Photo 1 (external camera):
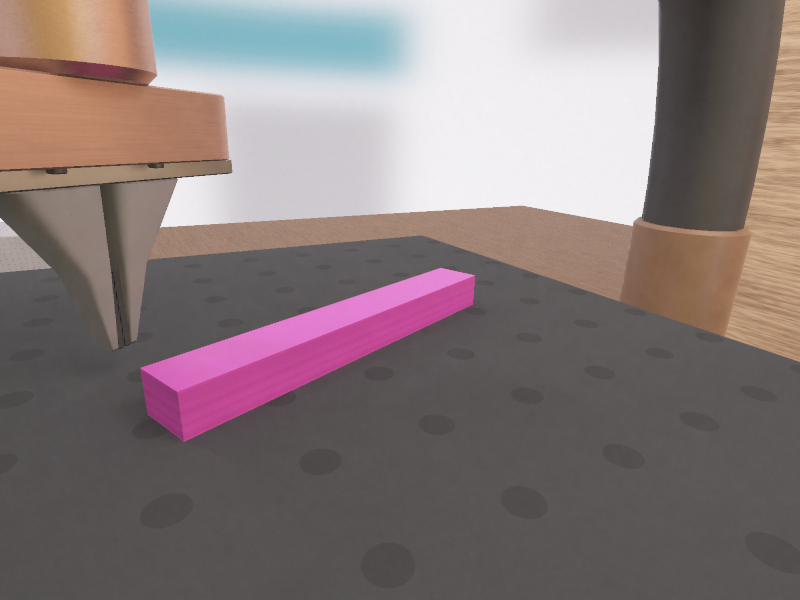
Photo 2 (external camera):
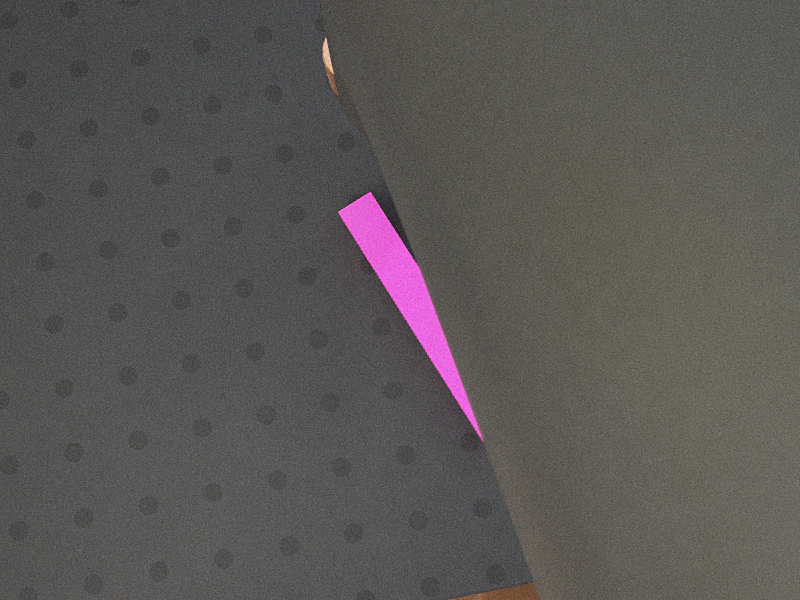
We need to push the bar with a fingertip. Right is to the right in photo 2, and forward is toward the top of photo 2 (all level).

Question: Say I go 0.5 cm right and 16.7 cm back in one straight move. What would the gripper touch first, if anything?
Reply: The bar
